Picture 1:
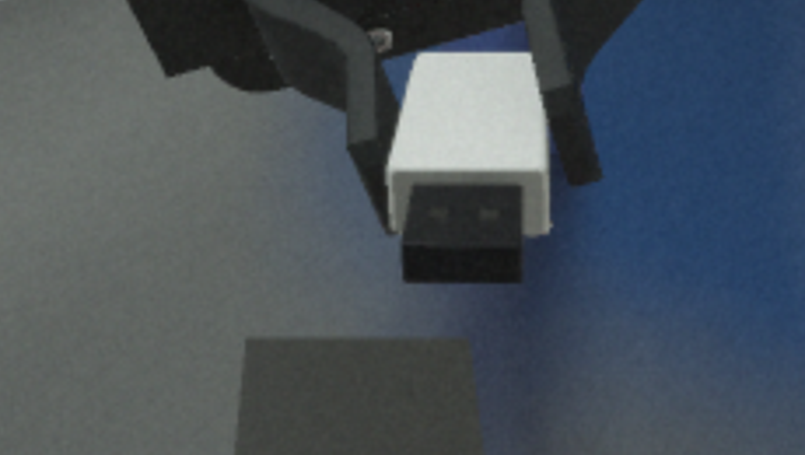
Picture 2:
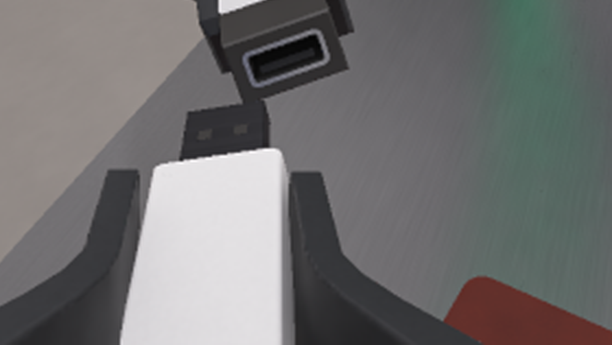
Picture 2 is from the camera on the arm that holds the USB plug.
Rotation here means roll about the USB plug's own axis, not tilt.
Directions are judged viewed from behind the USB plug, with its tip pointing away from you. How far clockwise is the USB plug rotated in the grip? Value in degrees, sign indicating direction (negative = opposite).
-14
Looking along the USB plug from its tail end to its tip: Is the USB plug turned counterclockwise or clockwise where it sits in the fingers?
counterclockwise
